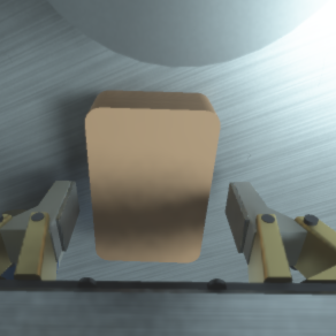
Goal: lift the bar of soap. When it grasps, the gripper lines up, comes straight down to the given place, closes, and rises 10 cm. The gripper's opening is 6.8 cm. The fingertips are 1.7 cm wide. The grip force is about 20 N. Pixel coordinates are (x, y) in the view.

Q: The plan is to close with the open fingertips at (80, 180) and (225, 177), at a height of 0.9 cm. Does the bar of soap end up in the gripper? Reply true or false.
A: true
